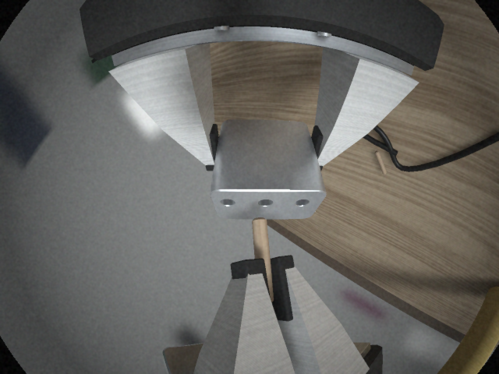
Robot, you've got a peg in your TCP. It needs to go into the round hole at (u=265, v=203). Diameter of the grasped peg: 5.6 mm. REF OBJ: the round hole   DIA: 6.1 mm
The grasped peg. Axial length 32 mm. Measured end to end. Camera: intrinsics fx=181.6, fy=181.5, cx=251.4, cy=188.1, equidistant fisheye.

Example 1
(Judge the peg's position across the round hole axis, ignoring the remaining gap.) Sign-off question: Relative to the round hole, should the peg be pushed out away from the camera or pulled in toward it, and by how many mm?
Out away from the camera, 6 mm
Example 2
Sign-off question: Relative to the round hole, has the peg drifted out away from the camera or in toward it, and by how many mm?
In toward the camera, 6 mm
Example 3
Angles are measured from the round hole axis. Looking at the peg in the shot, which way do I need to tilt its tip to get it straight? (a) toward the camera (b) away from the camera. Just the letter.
b
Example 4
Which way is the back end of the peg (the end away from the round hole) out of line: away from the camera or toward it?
Away from the camera
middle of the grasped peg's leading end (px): x=259, y=218
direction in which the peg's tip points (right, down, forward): [-0.07, -0.93, 0.37]
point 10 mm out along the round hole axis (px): x=266, y=224
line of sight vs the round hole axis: 63°
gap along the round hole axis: 10 mm
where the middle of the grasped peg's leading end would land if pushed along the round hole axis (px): x=258, y=196
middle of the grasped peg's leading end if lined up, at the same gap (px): x=266, y=223
